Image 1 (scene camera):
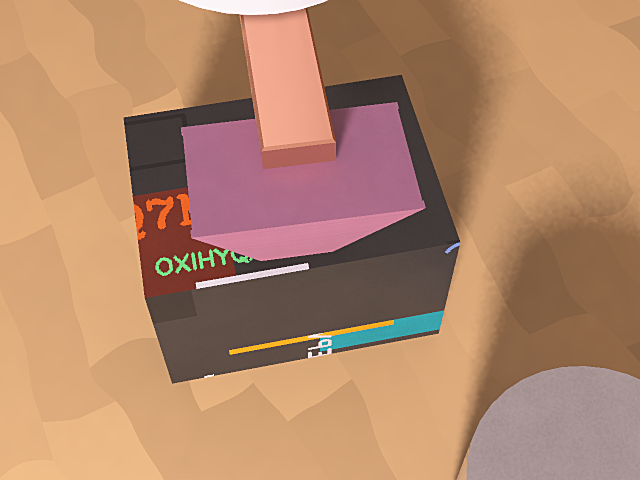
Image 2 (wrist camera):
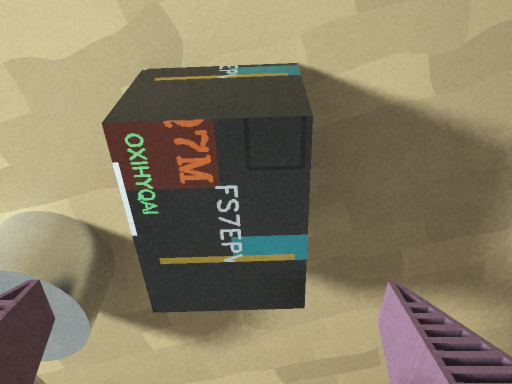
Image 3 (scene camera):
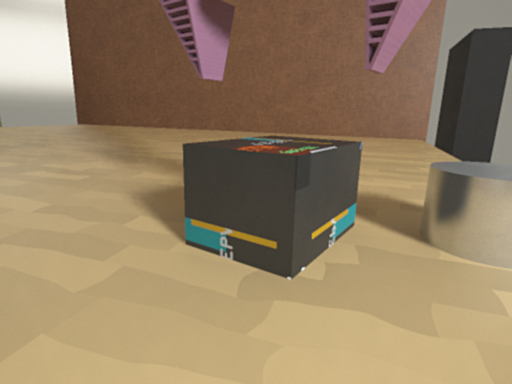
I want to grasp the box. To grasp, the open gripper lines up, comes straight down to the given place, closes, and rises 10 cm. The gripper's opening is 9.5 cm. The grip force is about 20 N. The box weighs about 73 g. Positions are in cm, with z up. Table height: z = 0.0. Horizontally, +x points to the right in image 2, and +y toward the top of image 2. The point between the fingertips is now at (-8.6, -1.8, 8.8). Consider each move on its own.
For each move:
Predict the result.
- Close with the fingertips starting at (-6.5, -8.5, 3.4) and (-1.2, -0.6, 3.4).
It slips out as the fingers close.
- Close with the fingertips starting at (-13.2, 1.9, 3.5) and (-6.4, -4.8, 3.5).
A finger hits the box on the way in.
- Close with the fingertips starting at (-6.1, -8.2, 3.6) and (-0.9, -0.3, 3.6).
It slips out as the fingers close.
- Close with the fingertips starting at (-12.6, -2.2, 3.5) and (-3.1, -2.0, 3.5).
It's held firmly, and lifts cleanly.
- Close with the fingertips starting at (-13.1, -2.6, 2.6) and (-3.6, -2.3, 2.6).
It's held firmly, and lifts cleanly.
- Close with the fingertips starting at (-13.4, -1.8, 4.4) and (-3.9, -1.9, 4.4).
It's held firmly, and lifts cleanly.
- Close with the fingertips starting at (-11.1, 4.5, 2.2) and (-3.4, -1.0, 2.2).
It slips out as the fingers close.
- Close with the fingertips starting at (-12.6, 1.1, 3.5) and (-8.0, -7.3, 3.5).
A finger hits the box on the way in.
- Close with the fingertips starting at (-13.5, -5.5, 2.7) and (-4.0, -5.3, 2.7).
It's held firmly, and lifts cleanly.
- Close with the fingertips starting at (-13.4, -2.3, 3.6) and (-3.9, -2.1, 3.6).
It's held firmly, and lifts cleanly.
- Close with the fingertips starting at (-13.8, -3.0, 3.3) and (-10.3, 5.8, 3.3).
It slips out as the fingers close.
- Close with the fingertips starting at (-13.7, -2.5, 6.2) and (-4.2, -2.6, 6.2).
The fingers miss it, and close on air.
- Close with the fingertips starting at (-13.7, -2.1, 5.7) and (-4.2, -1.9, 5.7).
The fingers miss it, and close on air.
